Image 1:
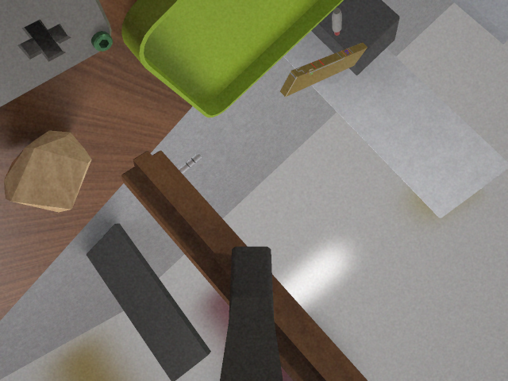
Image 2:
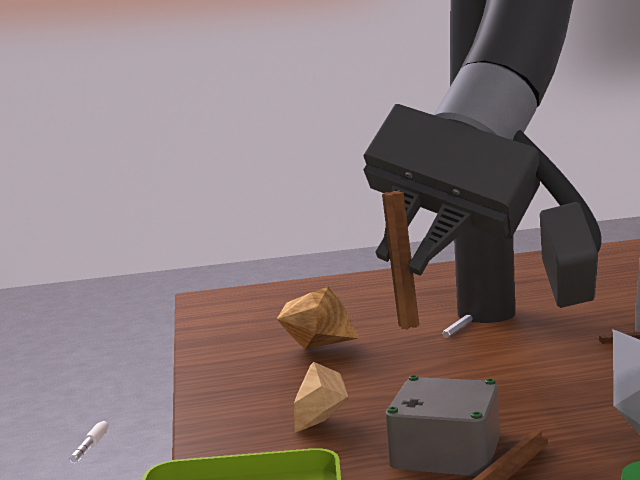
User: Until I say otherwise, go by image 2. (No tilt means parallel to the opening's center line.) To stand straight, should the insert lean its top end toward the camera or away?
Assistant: away

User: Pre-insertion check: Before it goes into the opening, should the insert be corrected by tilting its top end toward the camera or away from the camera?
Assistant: Its top end should be tilted 2.8° away from the camera.

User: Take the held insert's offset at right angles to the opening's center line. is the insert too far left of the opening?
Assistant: no

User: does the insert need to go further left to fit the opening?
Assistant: yes

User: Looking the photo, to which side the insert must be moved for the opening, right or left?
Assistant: Left

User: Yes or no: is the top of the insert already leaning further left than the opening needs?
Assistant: yes

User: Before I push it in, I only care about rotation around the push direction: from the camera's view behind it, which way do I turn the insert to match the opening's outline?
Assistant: Counterclockwise
